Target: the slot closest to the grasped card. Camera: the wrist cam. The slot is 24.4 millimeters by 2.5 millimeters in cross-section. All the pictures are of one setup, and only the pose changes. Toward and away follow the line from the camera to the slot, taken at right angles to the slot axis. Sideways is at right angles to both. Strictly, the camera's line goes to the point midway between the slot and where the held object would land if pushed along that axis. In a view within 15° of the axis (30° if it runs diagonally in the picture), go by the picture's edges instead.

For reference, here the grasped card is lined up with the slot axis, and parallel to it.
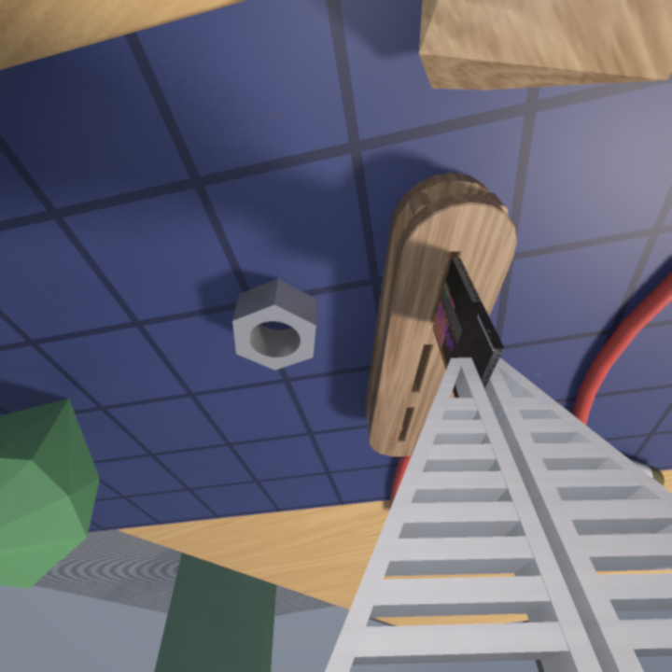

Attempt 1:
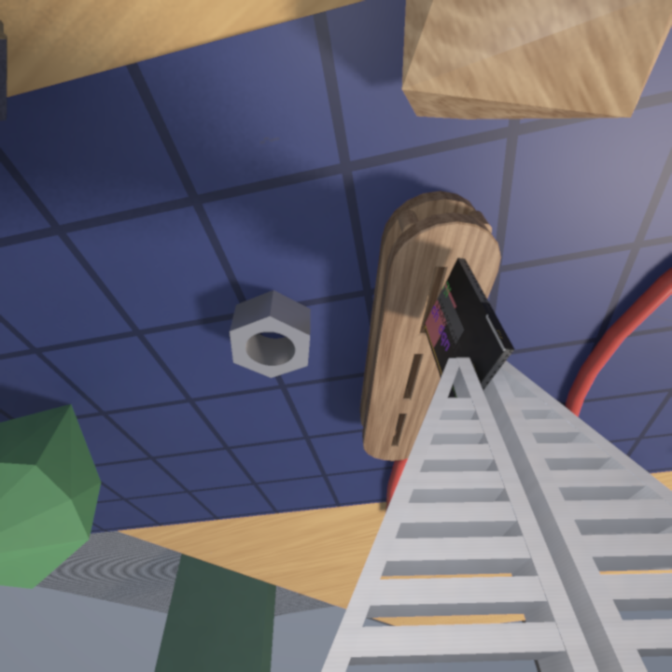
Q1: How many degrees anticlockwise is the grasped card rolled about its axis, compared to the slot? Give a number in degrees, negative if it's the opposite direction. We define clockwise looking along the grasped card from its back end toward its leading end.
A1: -10
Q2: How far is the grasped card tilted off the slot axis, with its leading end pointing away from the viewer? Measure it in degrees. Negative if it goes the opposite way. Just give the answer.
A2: -1
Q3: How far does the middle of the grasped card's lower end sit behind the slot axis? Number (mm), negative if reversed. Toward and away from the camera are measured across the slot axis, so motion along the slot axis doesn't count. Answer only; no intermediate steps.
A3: -4.3
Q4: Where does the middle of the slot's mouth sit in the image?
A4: (431, 303)
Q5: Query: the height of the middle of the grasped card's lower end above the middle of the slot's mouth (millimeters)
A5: 2.8 mm

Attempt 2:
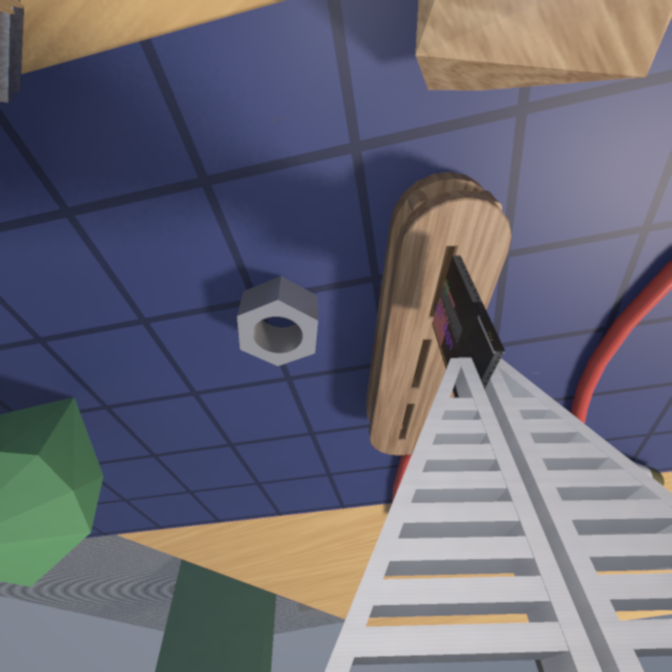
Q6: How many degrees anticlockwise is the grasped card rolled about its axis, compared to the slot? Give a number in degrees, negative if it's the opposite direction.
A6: 0
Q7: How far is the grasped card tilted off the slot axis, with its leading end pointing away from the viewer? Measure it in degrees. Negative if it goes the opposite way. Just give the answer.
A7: -4
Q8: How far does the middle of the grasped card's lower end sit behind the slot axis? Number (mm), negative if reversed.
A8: -2.1
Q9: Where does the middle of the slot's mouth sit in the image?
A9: (441, 285)
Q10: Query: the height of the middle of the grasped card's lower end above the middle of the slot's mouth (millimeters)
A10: 5.9 mm

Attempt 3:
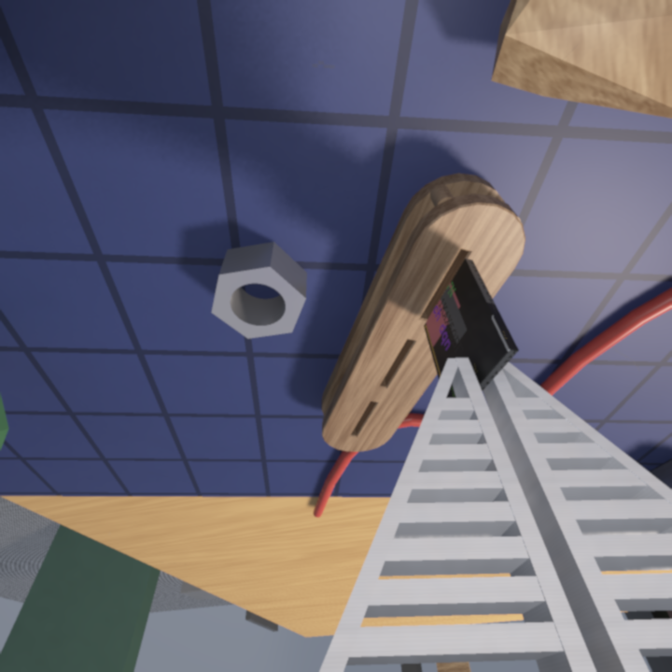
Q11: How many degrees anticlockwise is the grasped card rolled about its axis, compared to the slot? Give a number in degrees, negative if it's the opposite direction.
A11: 0
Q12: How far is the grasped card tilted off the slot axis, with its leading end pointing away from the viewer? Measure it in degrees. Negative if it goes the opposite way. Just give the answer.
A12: 0
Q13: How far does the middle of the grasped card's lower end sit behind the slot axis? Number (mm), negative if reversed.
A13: 0.1
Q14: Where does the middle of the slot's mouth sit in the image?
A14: (443, 287)
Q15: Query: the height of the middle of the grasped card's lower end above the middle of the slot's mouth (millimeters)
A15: 3.1 mm
